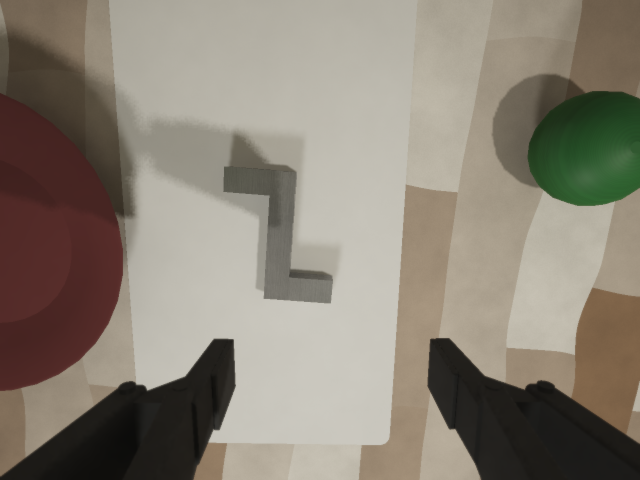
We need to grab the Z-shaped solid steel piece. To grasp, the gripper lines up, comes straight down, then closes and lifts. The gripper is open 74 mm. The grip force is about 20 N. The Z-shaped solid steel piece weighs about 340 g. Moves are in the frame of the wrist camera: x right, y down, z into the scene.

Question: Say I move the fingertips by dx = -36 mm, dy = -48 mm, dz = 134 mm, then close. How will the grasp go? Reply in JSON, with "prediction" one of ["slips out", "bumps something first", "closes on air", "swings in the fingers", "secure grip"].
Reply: {"prediction": "closes on air"}

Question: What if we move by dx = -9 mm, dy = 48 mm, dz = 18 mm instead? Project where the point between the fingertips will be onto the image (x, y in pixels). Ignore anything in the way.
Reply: (309, 462)

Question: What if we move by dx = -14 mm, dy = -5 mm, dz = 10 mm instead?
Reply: (297, 343)

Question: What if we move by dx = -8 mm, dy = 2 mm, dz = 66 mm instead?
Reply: (313, 328)

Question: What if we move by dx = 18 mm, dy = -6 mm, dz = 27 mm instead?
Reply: (369, 331)

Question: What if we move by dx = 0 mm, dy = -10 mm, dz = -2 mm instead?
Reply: (332, 337)
